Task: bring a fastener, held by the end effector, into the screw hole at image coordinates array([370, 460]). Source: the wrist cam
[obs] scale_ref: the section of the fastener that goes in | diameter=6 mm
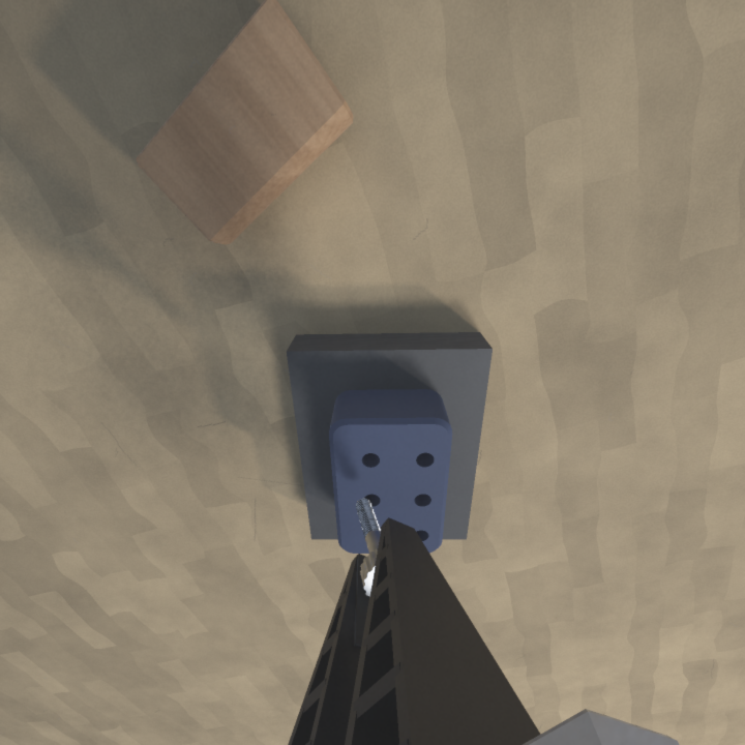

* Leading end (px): [362, 504]
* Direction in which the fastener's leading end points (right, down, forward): [-0.21, -0.23, 0.95]
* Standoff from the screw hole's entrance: 9.2 mm
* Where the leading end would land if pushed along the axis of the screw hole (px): [363, 487]
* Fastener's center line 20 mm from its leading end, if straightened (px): [360, 549]

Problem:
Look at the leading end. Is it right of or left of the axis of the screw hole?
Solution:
Left

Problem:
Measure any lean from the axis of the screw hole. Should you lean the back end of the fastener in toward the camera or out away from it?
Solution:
away

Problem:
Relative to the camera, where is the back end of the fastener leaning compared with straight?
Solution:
Toward the camera

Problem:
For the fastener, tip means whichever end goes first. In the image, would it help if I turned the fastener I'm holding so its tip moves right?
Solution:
Yes

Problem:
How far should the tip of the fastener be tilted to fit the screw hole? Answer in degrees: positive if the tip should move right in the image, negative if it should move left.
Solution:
+13°

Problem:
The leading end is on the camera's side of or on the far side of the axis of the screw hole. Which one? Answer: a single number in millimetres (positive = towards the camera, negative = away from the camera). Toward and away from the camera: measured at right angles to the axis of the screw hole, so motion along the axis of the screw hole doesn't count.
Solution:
-14.3

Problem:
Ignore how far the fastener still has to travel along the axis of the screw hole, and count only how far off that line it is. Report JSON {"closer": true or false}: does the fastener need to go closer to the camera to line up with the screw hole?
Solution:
{"closer": true}
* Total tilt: 18°
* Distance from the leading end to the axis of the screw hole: 14.5 mm
